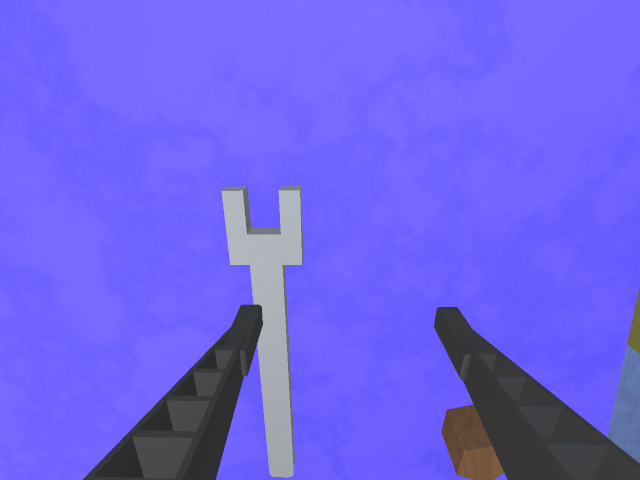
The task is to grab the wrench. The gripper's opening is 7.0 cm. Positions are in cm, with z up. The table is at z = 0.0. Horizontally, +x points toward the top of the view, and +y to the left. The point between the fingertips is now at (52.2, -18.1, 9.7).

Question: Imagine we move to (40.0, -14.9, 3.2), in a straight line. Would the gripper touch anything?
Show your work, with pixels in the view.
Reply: Path of the gripper's tip: (348, 316) to (294, 405)
Height above the table: 9.7 cm to 3.2 cm
Nothing is in the way.
Answer: No.
